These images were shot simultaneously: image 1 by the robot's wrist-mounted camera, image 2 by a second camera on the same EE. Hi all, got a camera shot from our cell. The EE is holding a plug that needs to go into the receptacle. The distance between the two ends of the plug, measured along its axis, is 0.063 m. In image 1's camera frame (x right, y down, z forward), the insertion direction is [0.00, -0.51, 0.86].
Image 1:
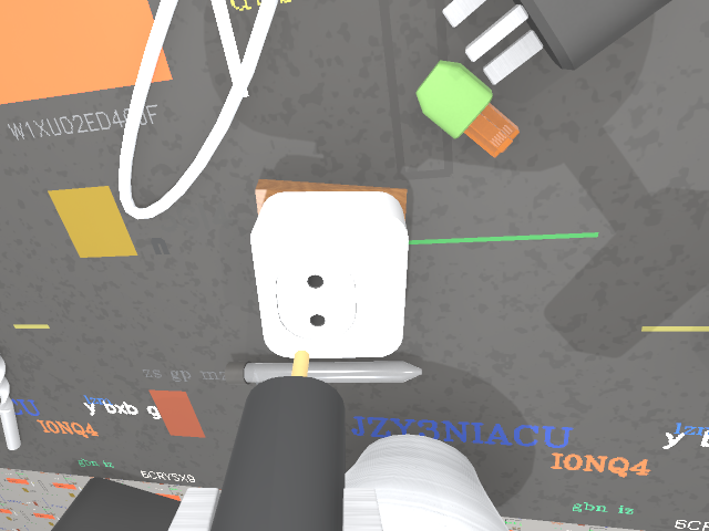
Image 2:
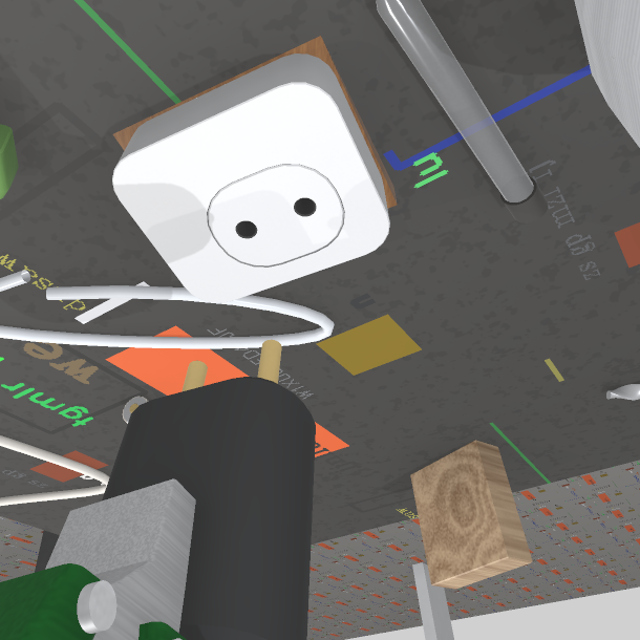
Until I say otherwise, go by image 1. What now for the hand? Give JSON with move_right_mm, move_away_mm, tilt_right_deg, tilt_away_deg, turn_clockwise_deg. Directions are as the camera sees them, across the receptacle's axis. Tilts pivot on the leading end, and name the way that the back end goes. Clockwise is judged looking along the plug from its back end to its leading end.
{"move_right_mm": 1.0, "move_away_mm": 7.0, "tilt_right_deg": 0, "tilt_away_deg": 2, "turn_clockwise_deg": 0}
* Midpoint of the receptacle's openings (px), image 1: (316, 301)
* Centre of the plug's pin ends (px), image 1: (303, 379)
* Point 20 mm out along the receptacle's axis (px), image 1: (312, 333)
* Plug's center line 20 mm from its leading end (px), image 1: (297, 432)
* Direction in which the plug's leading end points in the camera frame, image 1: [0.00, -0.48, 0.88]
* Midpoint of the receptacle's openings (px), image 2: (275, 218)
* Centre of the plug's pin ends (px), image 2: (234, 355)
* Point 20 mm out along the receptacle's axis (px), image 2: (270, 261)
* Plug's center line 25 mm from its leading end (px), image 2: (215, 453)
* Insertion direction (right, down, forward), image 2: [0.06, -0.59, 0.81]
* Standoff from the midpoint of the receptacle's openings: 5.1 cm
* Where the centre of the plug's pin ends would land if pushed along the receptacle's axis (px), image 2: (253, 226)
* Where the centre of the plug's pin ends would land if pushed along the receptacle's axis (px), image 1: (315, 286)
